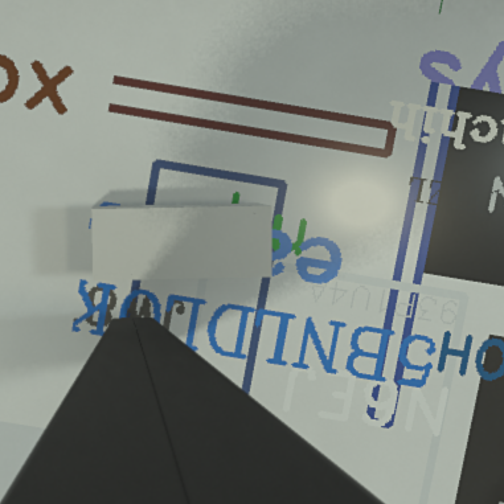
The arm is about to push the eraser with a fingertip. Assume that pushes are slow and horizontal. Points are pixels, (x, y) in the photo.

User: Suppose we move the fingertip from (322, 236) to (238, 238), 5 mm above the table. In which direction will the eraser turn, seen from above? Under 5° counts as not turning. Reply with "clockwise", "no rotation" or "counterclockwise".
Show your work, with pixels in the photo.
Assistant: In the photo, it goes mostly left.
The center of mass is at (178, 240).
The push's line passes through the center of mass.
Pushing left, through the center of mass, slides it with almost no turn.
Answer: no rotation
